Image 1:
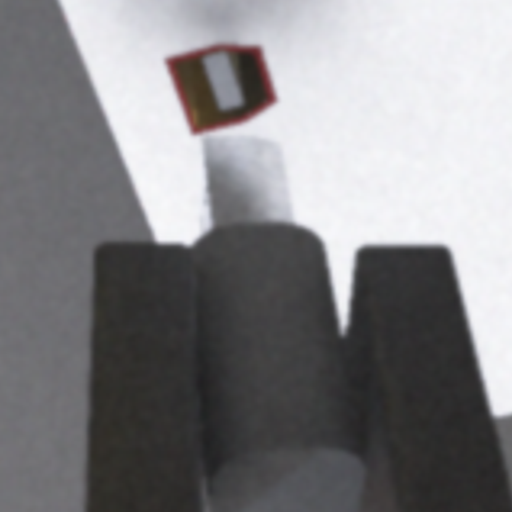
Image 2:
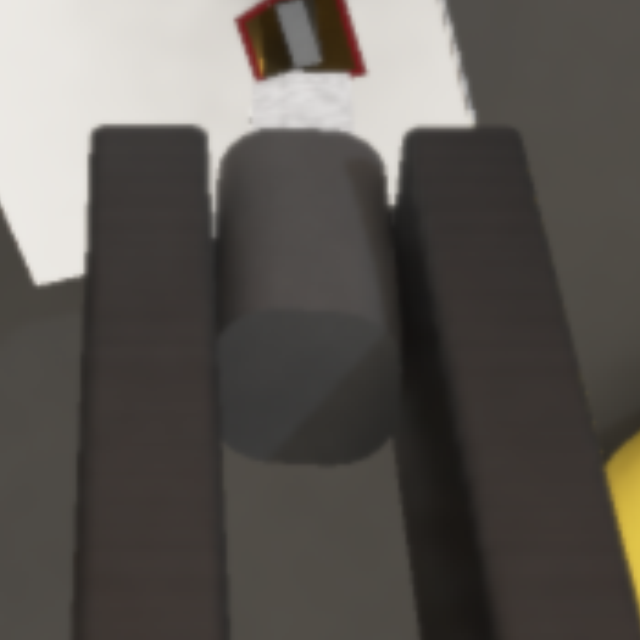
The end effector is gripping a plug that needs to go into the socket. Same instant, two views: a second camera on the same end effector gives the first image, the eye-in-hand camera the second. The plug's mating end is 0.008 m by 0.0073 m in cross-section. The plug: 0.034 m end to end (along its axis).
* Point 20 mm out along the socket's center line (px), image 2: [312, 189]
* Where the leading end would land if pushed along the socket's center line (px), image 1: [230, 89]
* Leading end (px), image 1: [238, 164]
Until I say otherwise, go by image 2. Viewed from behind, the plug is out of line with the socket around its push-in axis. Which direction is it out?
Clockwise
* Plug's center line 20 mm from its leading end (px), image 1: [264, 341]
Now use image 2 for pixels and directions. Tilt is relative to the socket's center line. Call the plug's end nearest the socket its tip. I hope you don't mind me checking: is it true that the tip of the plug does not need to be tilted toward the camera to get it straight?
No
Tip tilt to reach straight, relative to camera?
7° toward the camera.
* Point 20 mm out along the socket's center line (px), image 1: [238, 225]
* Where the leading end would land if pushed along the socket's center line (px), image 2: [291, 36]
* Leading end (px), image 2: [298, 116]
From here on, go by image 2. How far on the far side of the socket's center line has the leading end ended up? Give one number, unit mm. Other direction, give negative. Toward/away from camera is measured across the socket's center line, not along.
-0.4
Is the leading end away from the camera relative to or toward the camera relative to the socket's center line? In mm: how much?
0.4 mm toward
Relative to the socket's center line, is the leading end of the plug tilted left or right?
Right
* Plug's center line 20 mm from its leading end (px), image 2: [301, 260]
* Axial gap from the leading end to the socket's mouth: 11.4 mm
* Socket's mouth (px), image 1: [223, 86]
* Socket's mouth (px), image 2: [299, 39]
